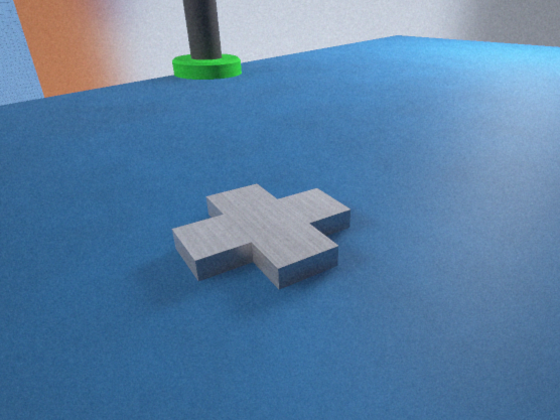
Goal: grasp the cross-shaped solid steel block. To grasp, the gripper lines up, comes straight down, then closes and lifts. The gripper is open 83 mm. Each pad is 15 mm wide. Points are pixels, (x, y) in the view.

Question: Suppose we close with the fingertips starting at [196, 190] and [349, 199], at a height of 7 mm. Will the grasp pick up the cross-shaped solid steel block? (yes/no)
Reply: no
